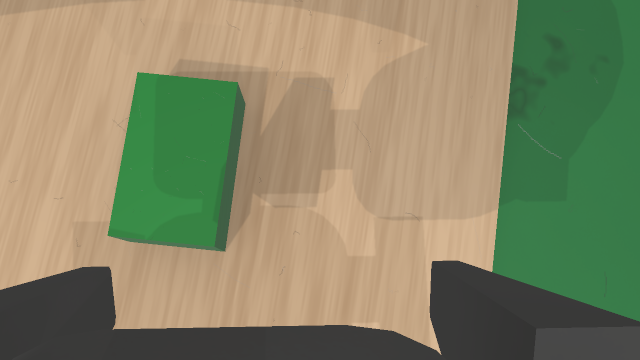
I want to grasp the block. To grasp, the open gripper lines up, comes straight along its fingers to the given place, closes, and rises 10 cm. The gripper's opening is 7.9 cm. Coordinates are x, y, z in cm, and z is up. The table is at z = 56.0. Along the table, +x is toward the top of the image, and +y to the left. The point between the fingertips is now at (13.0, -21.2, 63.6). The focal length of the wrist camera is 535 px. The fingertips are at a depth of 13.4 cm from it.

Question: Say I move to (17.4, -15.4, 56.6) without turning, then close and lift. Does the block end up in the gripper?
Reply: Yes.

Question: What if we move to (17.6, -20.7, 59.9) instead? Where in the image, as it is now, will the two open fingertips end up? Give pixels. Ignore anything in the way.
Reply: (150, 152) and (387, 149)

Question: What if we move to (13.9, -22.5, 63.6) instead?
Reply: (169, 256) and (481, 251)

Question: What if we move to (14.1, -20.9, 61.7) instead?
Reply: (133, 254) and (406, 249)

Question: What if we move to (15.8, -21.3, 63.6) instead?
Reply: (129, 181) and (433, 177)

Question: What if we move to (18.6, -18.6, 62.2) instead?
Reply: (58, 98) and (327, 95)
